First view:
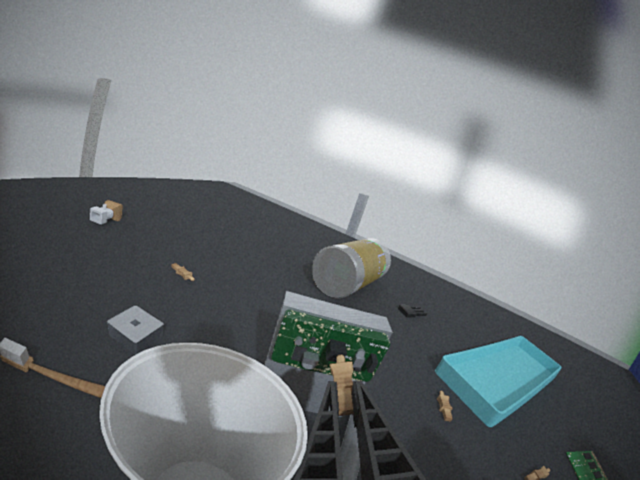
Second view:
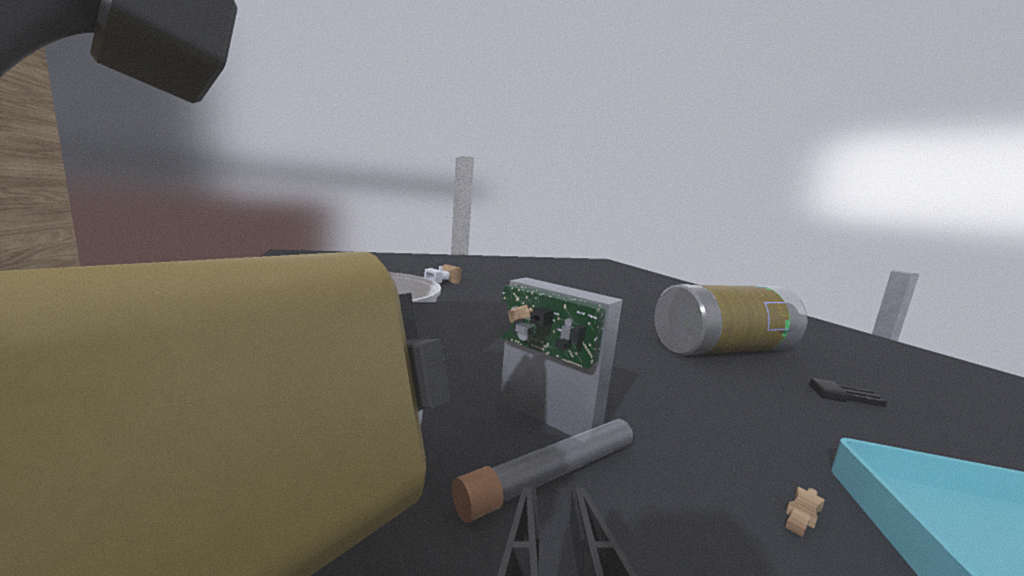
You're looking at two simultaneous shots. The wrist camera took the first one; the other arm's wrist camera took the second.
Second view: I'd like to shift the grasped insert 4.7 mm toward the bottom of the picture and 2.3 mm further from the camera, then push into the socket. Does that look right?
No. Roll the grasped insert 26° clockwise, as seen from its back end. Then make that move, and guide it straight in.
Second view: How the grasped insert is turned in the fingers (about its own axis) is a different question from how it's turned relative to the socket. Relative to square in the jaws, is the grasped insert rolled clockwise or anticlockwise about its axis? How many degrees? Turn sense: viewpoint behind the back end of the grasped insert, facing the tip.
Can't tell exactly from this view: somewhere between 15° clockwise and 18° anticlockwise. A closer look or another angle would help.
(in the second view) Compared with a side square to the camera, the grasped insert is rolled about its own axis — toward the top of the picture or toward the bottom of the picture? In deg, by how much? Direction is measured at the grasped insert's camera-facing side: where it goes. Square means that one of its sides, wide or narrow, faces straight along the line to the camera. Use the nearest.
Can't tell exactly from this view: somewhere between 16° up and 25° down. I'd look again from closer, or from another side.
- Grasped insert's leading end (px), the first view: (340, 356)
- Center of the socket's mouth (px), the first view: (336, 357)
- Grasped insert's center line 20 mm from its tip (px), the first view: (343, 384)
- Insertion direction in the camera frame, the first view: [0.00, -0.30, 0.95]
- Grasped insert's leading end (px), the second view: (530, 310)
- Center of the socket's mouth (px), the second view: (536, 318)
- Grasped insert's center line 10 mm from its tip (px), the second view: (519, 313)
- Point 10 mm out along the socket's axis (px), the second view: (525, 321)
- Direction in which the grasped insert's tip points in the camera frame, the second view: [0.62, -0.12, 0.78]
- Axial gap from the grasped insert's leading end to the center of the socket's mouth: 5.7 mm
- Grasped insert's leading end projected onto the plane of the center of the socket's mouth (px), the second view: (537, 308)
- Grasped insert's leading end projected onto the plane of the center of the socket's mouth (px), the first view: (339, 349)
